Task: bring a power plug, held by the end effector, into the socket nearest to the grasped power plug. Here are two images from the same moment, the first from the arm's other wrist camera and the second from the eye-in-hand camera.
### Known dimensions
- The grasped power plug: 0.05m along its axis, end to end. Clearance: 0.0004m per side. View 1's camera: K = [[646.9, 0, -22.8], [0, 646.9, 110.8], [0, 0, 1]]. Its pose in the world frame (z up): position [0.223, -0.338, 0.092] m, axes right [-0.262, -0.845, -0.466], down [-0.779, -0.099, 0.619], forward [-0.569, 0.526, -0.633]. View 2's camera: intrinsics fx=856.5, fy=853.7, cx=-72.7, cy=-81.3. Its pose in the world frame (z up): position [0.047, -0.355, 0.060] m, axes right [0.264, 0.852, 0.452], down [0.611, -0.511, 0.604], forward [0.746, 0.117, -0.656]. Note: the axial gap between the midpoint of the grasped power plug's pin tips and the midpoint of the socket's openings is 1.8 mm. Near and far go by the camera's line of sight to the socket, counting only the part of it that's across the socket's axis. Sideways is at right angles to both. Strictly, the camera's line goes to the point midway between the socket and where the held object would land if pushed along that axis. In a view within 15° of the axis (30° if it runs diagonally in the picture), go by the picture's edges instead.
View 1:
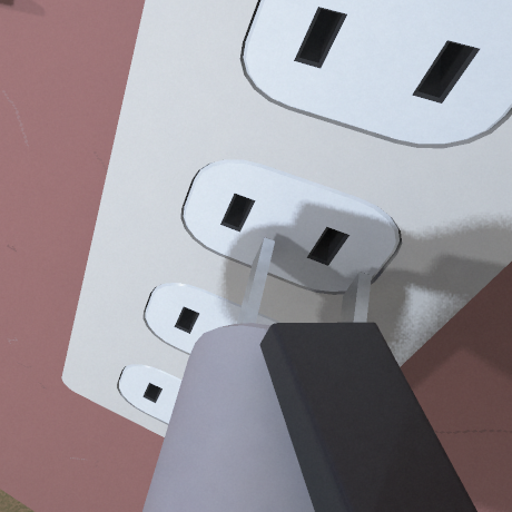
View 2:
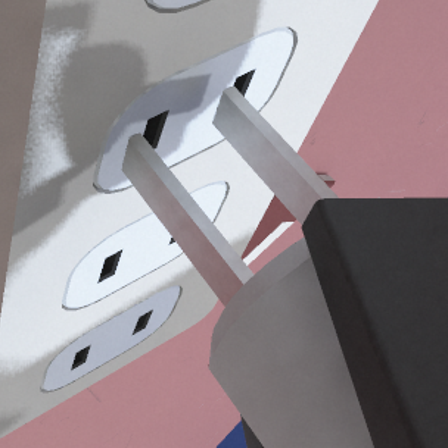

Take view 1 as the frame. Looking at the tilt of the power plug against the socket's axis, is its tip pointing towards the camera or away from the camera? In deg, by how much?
0°

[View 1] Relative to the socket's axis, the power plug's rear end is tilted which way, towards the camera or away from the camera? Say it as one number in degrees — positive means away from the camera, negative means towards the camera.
0

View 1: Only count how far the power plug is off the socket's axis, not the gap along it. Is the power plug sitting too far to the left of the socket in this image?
No

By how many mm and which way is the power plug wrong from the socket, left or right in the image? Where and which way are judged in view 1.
5 mm right

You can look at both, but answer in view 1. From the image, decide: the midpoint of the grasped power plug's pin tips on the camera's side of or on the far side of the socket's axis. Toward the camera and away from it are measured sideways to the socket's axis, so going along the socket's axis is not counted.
far side

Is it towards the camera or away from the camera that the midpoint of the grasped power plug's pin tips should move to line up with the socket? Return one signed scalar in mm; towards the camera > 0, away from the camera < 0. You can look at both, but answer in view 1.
4

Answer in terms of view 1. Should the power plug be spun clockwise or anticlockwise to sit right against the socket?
clockwise

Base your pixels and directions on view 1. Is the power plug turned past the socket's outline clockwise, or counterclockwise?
counterclockwise
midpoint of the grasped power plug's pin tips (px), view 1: (309, 266)
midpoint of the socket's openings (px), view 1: (281, 229)
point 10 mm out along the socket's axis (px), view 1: (269, 283)
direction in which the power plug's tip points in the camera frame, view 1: [0.47, -0.62, 0.63]
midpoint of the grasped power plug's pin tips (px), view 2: (175, 125)
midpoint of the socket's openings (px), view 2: (196, 113)
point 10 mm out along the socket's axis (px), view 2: (256, 181)
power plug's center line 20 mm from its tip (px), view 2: (310, 285)
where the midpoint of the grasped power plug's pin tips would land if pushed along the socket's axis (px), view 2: (165, 113)
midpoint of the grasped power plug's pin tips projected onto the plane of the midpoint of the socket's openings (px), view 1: (311, 257)
